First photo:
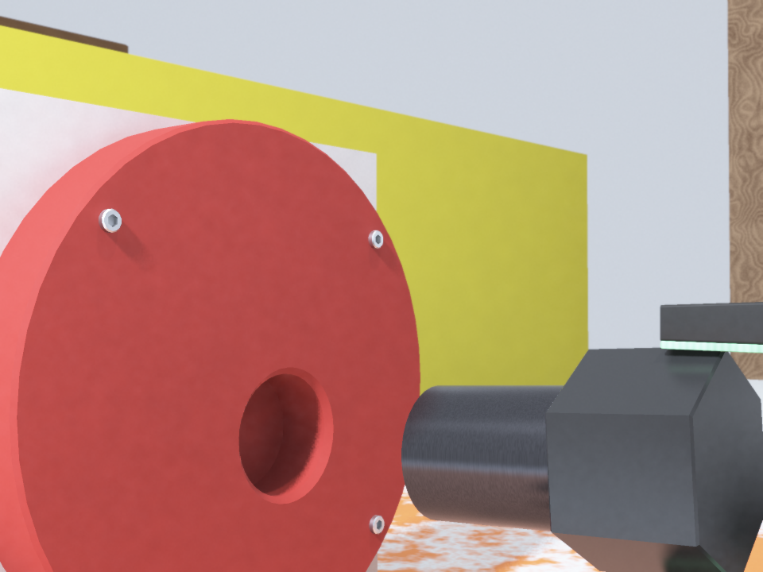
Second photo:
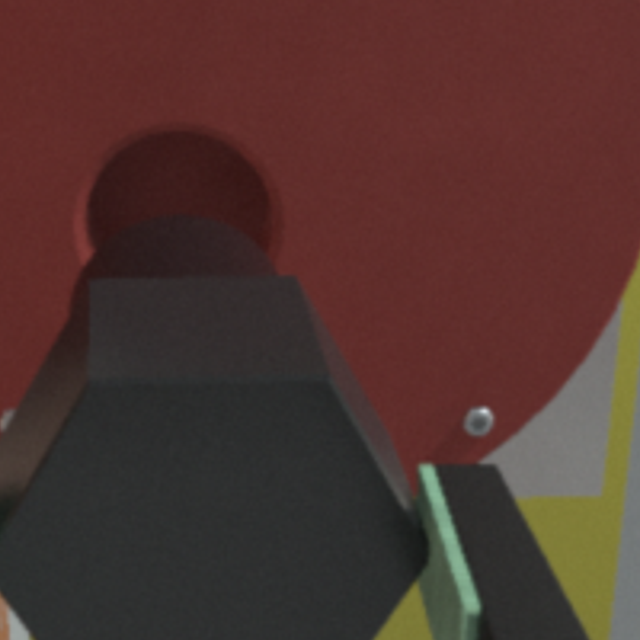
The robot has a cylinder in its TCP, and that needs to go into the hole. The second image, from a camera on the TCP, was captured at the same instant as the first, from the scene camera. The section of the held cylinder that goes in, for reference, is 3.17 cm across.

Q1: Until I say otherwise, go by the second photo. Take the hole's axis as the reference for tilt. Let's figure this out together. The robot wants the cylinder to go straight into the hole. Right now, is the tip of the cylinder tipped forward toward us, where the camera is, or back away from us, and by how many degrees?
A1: Forward toward us, 2 degrees.

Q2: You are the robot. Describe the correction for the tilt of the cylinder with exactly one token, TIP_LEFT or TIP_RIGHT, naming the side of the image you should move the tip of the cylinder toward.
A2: TIP_RIGHT

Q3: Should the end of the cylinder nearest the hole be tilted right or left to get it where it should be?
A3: right
